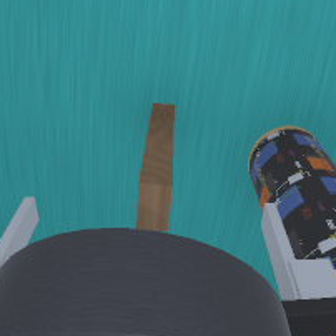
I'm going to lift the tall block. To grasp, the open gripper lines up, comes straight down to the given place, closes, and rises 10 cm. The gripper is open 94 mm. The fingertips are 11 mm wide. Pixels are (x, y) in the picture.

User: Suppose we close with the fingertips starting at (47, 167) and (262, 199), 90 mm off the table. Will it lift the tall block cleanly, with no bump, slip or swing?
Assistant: Yes.
